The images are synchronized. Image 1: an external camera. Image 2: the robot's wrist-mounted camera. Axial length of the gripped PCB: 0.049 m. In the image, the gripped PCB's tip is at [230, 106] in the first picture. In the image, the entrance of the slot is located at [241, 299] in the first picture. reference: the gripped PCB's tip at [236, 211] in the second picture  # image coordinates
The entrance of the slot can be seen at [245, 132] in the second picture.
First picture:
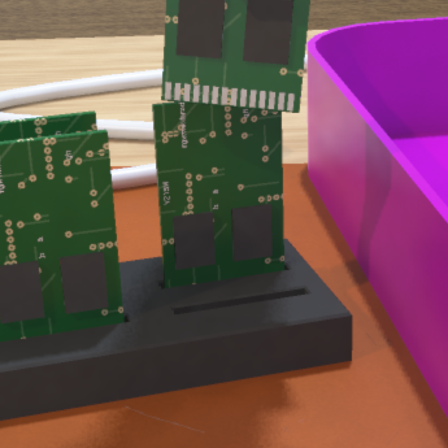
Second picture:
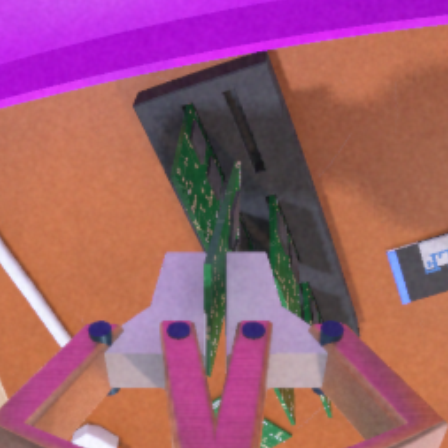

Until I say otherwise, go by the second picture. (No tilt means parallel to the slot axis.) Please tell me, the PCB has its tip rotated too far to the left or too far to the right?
Too far to the right.

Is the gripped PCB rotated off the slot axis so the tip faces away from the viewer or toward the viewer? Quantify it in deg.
6° away

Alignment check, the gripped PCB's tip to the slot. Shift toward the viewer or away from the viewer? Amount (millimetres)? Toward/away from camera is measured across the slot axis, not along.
1.1 mm toward

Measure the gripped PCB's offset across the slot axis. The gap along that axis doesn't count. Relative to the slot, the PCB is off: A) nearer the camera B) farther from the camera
B

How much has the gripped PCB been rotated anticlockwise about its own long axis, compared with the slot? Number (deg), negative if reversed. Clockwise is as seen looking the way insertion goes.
-21
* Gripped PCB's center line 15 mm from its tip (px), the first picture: [235, 34]
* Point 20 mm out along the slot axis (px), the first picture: [238, 218]
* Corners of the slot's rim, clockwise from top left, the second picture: [222, 92], [233, 89], [265, 170], [255, 172]
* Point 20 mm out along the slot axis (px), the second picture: [244, 162]
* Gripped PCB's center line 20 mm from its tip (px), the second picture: [226, 250]
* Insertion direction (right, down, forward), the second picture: [0.05, -0.61, 0.79]
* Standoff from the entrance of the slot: 44.8 mm
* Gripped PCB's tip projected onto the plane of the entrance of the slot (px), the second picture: [240, 135]
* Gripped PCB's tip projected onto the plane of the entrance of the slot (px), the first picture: [237, 296]
